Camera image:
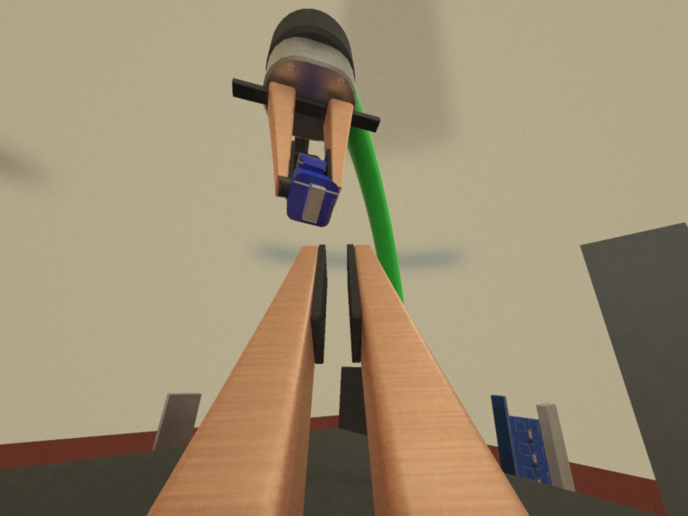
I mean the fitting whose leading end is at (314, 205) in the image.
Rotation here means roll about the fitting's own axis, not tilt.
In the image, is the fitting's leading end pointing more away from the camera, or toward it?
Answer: toward
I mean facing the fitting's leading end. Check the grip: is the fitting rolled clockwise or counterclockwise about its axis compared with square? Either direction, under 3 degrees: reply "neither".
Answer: clockwise
